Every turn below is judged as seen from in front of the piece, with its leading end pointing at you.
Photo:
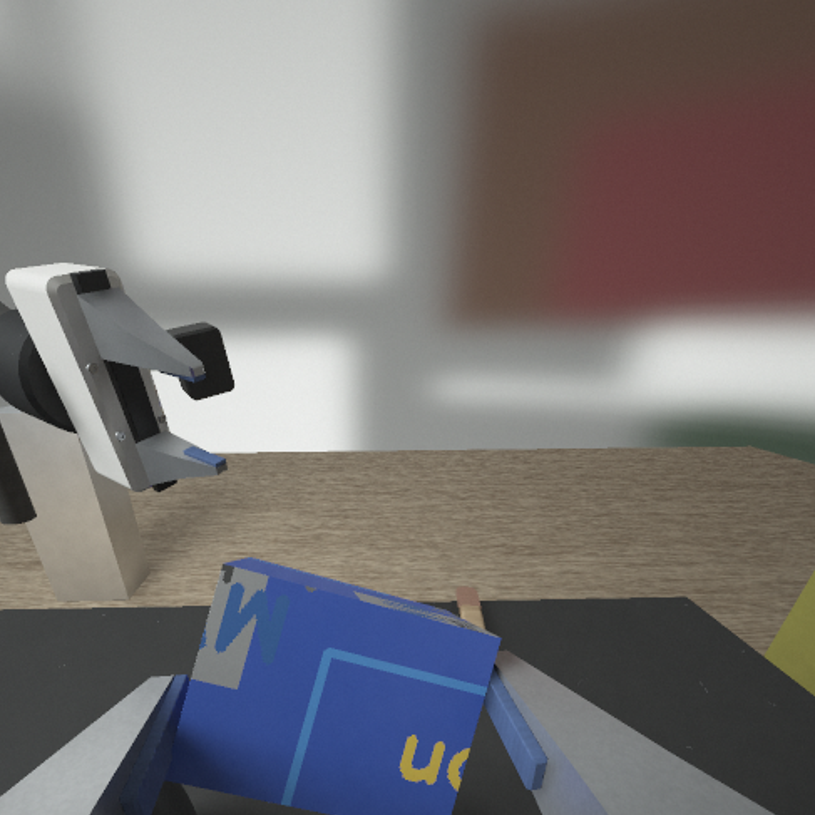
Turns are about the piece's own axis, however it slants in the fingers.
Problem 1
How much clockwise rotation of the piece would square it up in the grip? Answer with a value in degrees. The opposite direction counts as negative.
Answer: 19
